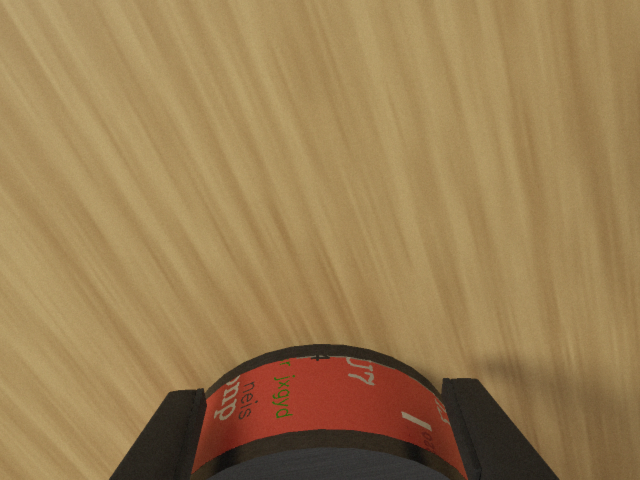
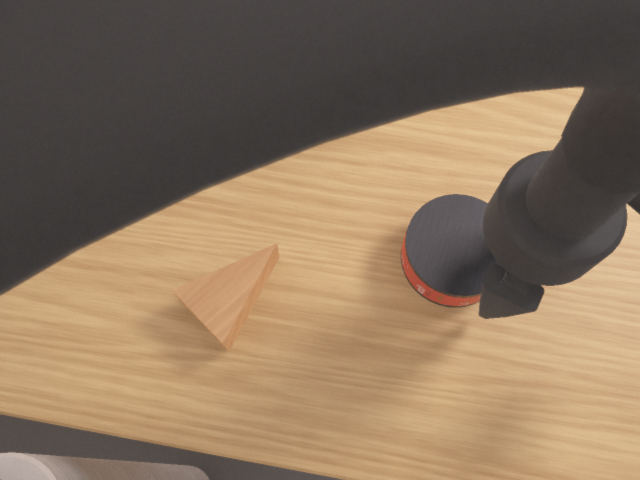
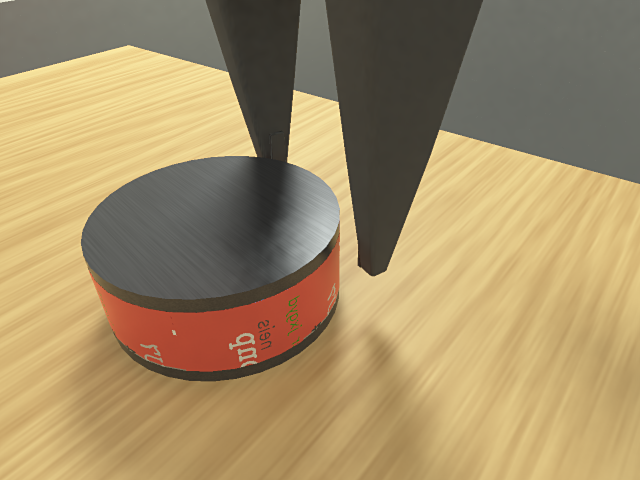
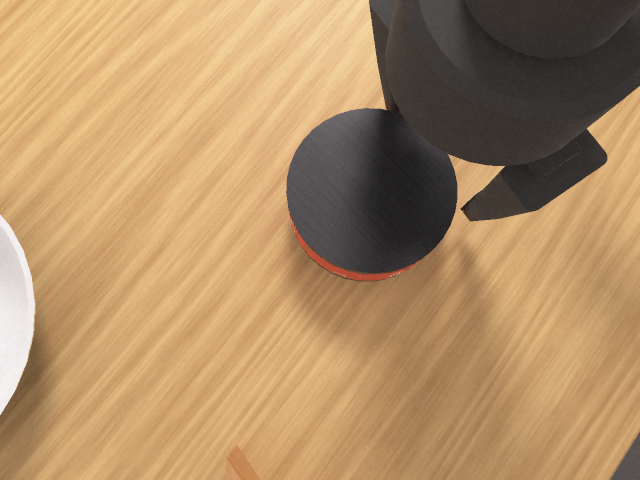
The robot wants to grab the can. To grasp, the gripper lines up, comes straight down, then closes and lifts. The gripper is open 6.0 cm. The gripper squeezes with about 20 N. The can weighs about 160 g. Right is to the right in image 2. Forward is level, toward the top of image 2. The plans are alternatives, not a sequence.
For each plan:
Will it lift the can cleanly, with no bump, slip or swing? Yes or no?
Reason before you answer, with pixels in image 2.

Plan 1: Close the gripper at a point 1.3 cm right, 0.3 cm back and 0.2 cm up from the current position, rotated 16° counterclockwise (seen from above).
Open fingertips: (514, 314) and (522, 243)
Their height above the table: 1.8 cm
Way in: clear.
Between the pads: nothing. They close 0.6 cm to the side of it.
Answer: No

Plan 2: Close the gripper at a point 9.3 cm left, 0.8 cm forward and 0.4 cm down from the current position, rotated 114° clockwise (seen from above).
Open fingertips: (360, 241) and (407, 297)
Their height above the table: 1.2 cm
Way in: clear.
Between the pads: nothing. They close 0.9 cm to the side of it.
Answer: No
